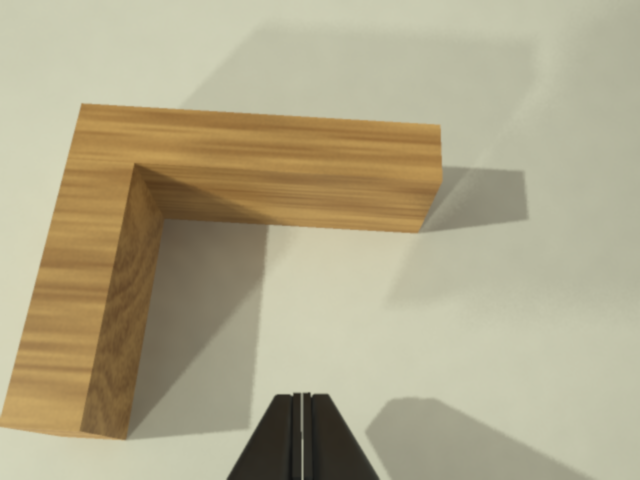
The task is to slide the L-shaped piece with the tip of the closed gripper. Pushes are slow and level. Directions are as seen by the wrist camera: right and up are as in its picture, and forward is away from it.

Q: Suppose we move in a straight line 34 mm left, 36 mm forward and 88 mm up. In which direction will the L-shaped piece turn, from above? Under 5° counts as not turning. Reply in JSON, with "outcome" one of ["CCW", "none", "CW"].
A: {"outcome": "CCW"}

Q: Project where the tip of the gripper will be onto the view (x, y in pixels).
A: [183, 51]

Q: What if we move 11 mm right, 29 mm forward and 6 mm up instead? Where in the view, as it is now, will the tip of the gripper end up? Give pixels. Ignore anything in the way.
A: [348, 357]
